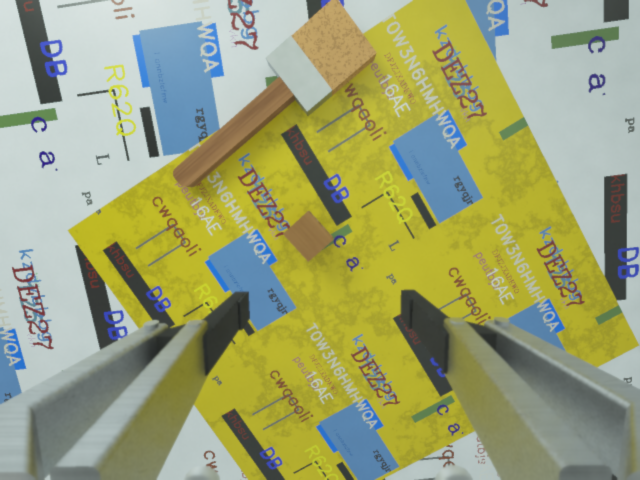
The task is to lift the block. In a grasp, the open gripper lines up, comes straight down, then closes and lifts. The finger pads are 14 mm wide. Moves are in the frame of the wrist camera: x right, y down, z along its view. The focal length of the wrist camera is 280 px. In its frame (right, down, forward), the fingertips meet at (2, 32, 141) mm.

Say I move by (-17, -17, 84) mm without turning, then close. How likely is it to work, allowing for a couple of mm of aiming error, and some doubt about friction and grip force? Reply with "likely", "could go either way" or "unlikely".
unlikely

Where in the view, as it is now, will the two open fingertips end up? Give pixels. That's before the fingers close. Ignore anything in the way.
(254, 259) and (349, 258)

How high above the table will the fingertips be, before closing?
31 mm
